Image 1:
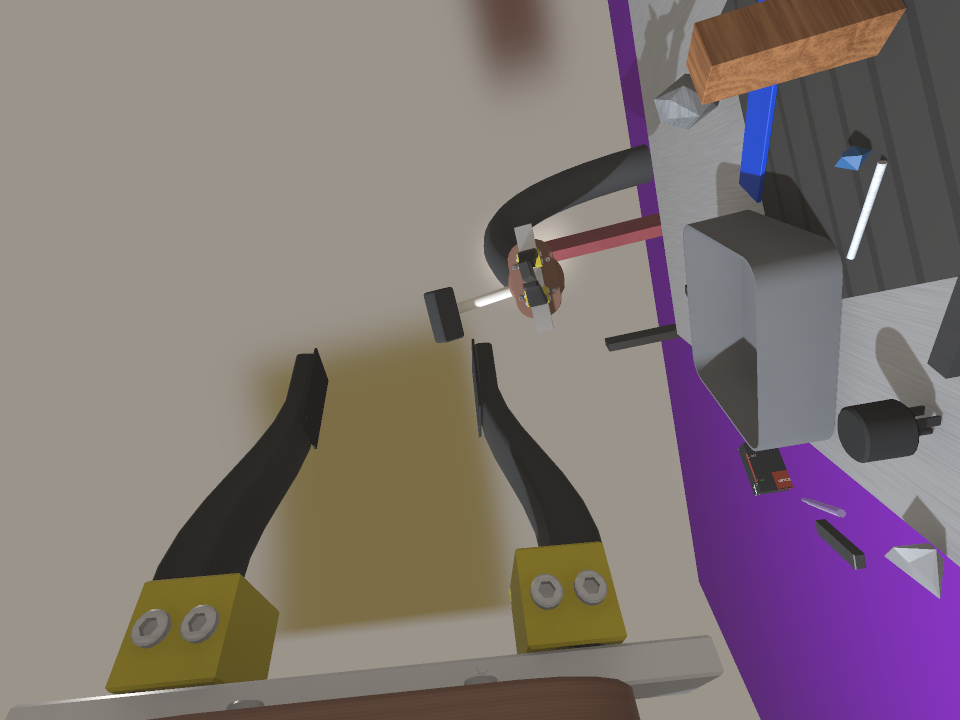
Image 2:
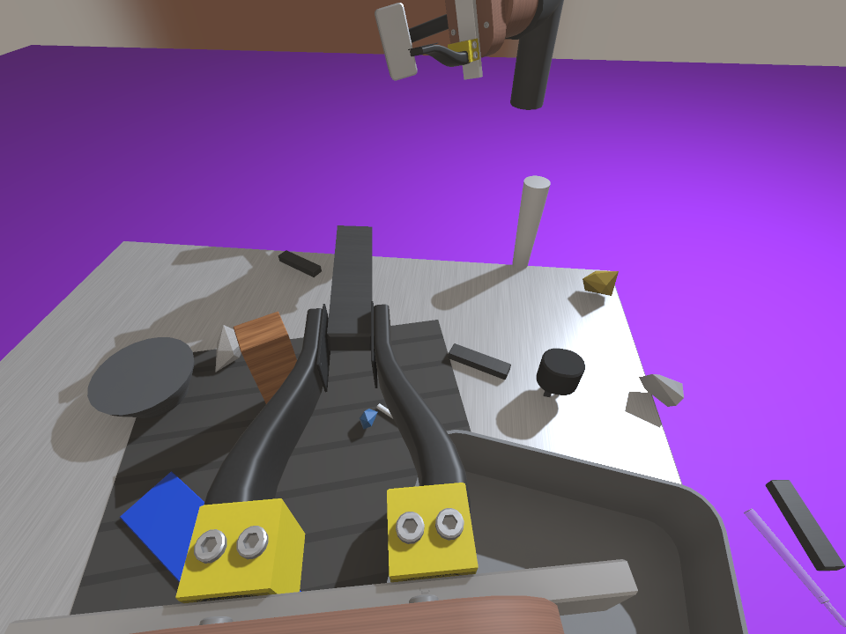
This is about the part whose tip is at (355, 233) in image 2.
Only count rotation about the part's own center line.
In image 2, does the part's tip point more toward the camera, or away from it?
Away
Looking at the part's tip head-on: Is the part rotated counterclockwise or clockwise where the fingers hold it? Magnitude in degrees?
6 degrees counterclockwise
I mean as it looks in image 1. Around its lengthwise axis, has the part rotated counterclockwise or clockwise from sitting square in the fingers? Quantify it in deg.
6 degrees counterclockwise
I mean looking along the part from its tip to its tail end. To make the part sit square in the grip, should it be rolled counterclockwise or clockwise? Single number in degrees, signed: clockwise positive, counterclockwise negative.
6
